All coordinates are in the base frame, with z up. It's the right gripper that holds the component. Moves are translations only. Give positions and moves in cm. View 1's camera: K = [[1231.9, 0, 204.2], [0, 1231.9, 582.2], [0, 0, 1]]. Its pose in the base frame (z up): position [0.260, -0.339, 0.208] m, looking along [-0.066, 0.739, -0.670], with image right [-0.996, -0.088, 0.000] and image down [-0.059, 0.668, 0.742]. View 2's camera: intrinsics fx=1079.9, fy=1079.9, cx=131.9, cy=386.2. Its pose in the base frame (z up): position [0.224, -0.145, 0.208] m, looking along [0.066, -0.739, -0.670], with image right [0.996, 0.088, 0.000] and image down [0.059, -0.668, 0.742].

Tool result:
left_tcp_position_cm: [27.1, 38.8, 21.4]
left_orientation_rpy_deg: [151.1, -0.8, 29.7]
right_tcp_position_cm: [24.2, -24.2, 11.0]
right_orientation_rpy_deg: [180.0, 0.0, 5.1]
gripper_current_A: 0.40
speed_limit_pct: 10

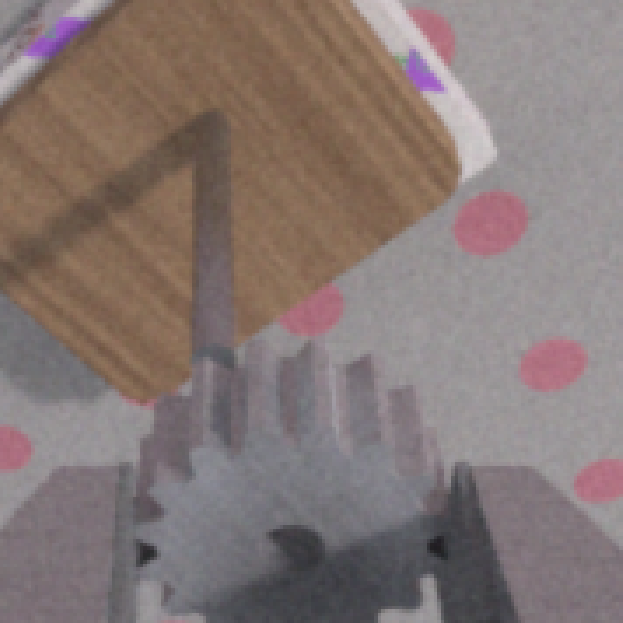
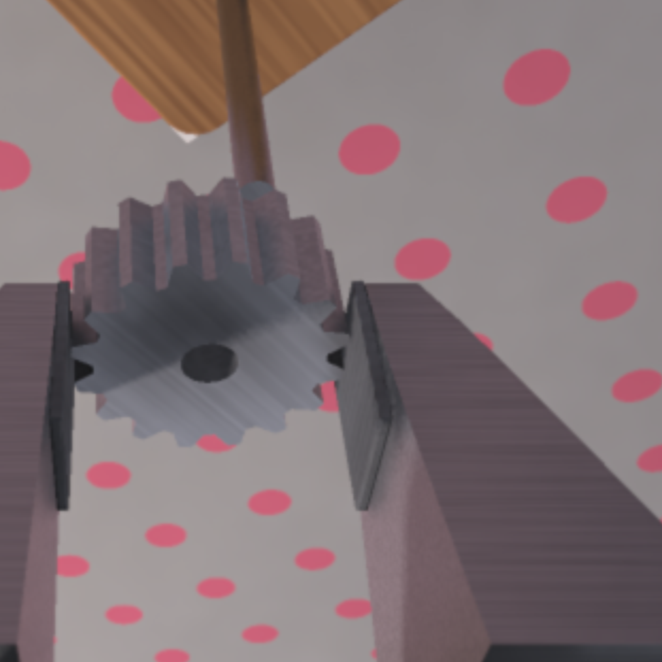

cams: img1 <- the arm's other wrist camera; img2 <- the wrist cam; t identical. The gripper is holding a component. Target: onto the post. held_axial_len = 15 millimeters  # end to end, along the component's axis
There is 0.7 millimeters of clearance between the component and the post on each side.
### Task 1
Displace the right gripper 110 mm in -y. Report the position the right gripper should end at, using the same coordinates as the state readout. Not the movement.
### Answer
[24.2, -35.2, 11.0]
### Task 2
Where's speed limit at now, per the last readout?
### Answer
10%
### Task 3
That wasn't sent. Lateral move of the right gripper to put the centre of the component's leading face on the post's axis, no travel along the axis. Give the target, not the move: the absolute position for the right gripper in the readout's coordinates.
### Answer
[25.1, -24.2, 11.0]
